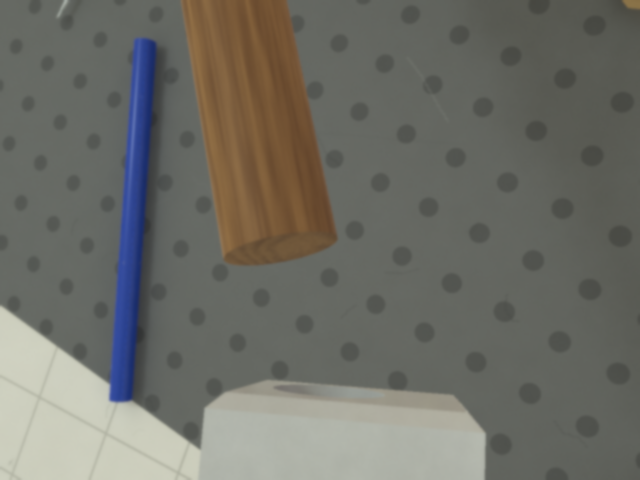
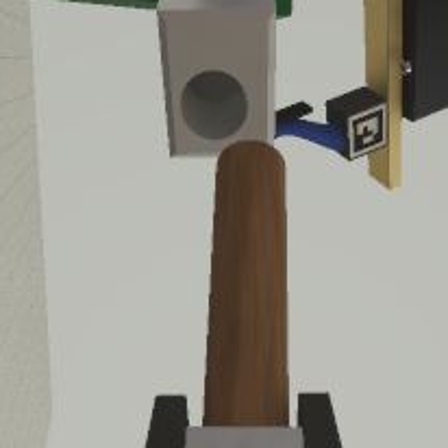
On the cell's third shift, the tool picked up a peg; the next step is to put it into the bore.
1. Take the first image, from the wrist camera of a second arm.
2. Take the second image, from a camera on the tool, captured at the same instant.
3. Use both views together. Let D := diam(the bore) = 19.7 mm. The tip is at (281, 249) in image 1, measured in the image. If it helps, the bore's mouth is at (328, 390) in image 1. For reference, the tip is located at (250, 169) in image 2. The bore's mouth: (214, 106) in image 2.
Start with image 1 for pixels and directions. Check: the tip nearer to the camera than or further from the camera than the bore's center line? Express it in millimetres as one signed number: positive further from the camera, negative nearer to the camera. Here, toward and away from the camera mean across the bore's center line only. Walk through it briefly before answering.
Image 1: tip at (281, 249), bore at (328, 390)
Image 2: tip at (250, 169), bore at (214, 106)
Let g be the gap along the axis, d the offset away from image 1's camera, and s the offset to the right in image 1
s ≈ -9.8 mm
In image 1 it looks 22.2 mm out along the axis: 1.0 g + 0.09 d = 22.2
In image 2 it looks 10.4 mm across the axis (right is positive): -0.97 d - 0.22 s = 10.4
Solving: g = 23.0 mm, d = -8.5 mm
So: -8.5
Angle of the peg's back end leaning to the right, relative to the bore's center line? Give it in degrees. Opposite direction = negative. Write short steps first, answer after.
Tip at (281, 249)
30 mm back along its center line: (250, 89)
If it were straight, that would be at (294, 80)
The difference has a component of 44.0 px to the left
At about 5.66 px/mm, that's 44.0 / 5.66 = 7.8 mm
Its back end leans asin(7.8 / 30) = 15° that way, so its tip points to the right
So: -15
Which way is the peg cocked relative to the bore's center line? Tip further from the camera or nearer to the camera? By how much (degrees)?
5° nearer
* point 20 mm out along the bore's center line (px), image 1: (335, 277)
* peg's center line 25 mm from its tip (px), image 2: (249, 236)
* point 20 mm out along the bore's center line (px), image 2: (213, 135)
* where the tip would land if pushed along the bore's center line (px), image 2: (248, 134)
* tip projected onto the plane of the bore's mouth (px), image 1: (270, 391)
